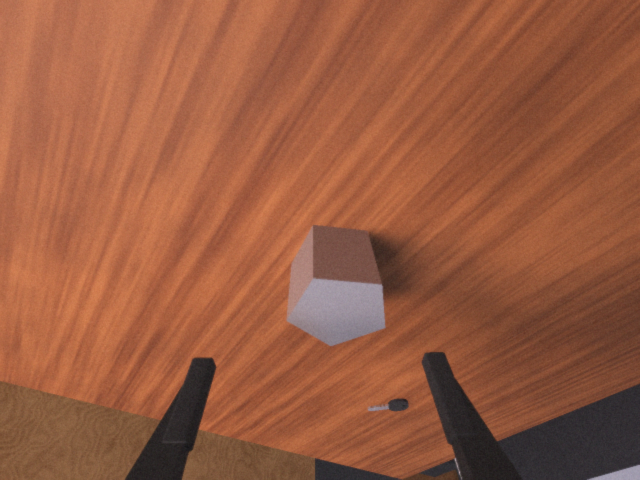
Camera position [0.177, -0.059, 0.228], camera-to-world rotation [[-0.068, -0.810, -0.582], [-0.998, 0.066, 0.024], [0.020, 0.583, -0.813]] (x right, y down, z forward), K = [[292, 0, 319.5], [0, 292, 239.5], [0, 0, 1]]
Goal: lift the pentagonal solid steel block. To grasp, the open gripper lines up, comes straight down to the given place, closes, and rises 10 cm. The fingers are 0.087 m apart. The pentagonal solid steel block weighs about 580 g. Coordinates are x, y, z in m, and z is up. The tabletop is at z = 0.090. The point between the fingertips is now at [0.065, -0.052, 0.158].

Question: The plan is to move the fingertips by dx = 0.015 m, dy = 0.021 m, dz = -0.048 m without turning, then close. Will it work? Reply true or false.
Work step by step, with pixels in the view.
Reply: Open fingertips: [192, 264] and [358, 260]
Their height above the table: 0.020 m
Way in: a finger hits the pentagonal solid steel block at [366, 297].
Answer: false
